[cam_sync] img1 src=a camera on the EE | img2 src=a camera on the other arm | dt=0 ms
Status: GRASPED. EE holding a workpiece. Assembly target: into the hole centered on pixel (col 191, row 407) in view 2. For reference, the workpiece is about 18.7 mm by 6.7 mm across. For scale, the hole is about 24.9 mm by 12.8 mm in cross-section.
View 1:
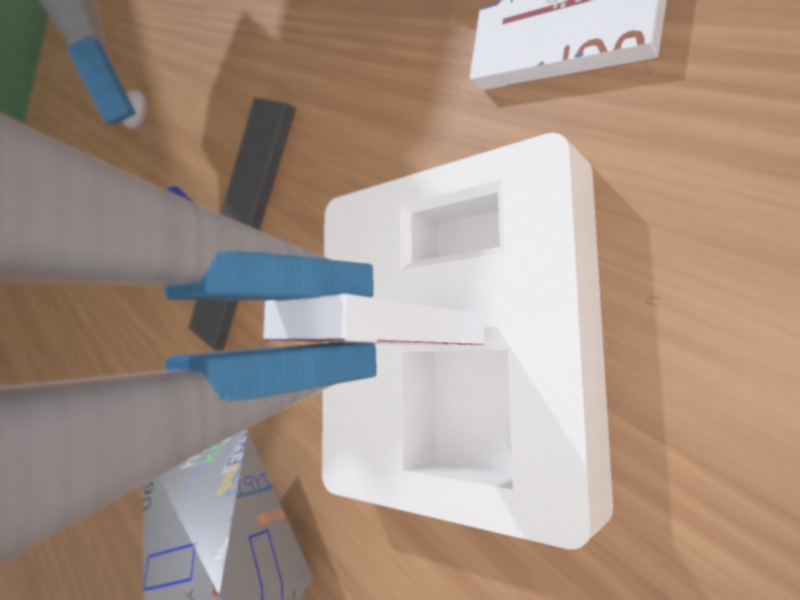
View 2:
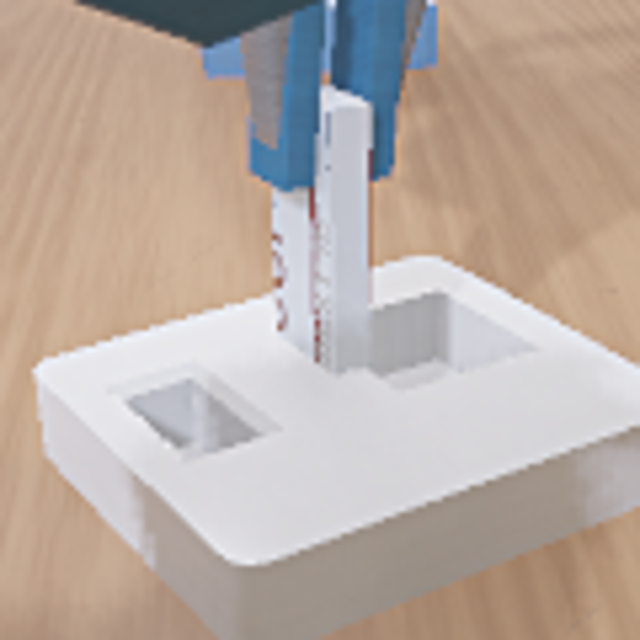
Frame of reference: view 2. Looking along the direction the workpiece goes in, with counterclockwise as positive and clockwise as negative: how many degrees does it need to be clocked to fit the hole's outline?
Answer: 2°

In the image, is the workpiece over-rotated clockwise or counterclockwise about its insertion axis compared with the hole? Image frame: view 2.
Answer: clockwise

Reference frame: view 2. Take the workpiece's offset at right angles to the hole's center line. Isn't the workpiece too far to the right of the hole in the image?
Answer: Yes

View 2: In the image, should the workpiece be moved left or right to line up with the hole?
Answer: Left

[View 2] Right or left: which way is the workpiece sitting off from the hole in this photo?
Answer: right

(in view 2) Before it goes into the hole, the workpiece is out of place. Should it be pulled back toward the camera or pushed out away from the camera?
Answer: Pulled back

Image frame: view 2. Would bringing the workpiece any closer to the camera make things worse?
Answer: No
